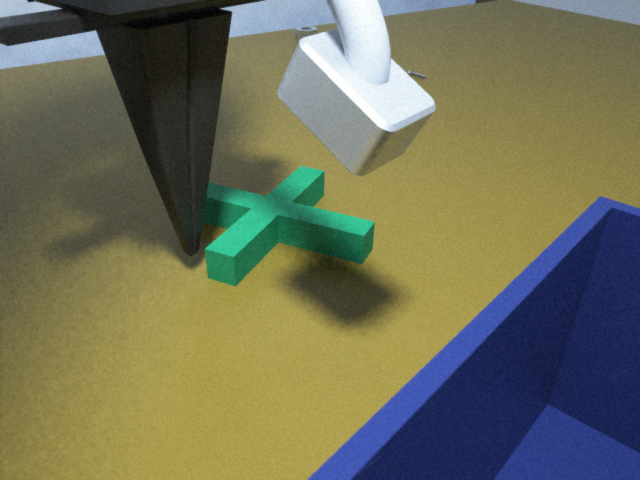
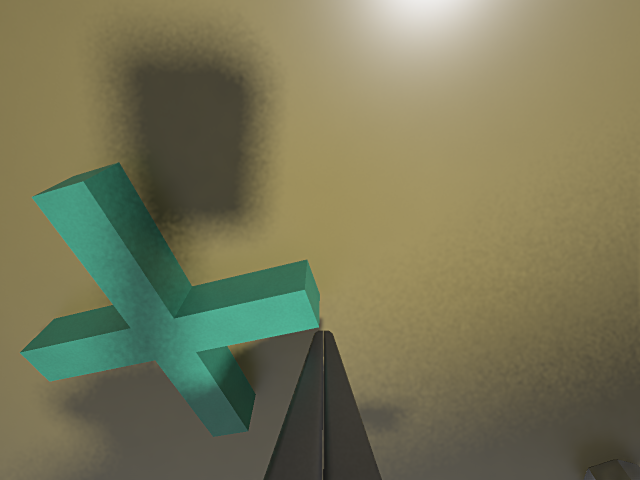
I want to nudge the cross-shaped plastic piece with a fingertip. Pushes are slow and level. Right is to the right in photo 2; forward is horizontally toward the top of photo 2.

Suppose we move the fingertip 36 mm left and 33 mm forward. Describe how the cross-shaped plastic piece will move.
It slides, and turns counterclockwise by about 35° (seen from above).

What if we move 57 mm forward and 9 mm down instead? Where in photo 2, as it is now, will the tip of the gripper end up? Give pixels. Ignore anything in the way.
(324, 175)
